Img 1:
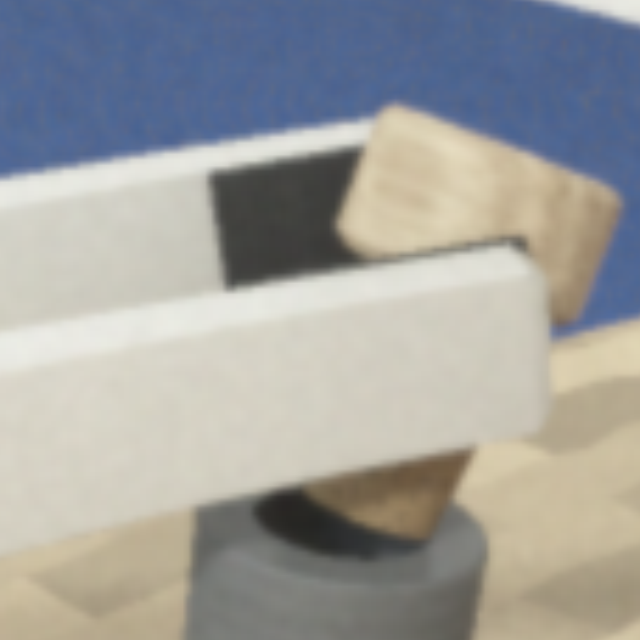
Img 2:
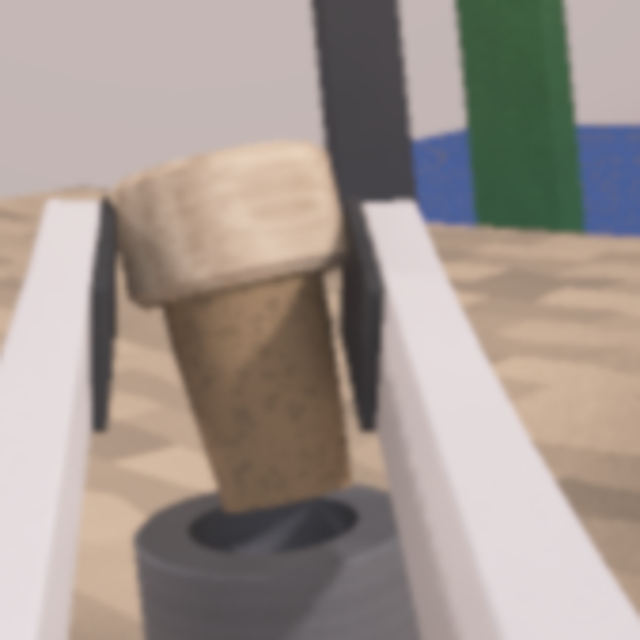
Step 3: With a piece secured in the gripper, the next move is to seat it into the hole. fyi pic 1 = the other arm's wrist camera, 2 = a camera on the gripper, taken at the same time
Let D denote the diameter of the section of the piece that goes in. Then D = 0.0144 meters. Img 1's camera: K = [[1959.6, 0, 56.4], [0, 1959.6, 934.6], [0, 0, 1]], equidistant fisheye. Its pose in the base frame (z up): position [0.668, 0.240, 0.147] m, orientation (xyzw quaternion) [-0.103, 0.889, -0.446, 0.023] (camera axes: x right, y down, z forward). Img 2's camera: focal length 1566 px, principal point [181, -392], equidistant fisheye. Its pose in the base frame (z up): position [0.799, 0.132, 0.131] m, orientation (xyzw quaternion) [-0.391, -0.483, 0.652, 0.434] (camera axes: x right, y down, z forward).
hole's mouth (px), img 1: [343, 520]
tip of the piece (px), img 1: [367, 508]
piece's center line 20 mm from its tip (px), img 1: [455, 278]
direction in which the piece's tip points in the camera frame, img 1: [-0.30, 0.84, 0.45]
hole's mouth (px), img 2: [273, 523]
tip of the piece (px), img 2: [289, 498]
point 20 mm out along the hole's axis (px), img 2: [253, 310]
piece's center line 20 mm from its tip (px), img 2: [241, 285]
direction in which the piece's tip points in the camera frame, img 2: [0.20, 0.85, -0.48]
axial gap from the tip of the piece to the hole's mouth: 2 mm
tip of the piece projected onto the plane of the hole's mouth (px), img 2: [290, 516]
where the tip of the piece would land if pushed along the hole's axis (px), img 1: [364, 528]

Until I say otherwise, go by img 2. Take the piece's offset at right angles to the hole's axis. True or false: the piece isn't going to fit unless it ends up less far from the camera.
True

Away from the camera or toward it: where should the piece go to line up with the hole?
Toward it

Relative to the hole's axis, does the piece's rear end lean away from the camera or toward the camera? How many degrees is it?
15.7 degrees away

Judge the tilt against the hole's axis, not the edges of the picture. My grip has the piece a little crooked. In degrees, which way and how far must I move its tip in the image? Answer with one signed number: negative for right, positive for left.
7.1°

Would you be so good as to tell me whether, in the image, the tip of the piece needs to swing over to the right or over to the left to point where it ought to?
It needs to swing 7.1° over to the left.

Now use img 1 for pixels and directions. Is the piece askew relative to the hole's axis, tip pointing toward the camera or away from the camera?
toward

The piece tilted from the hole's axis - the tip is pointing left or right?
left

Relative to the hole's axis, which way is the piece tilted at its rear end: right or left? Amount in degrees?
12.9 degrees right
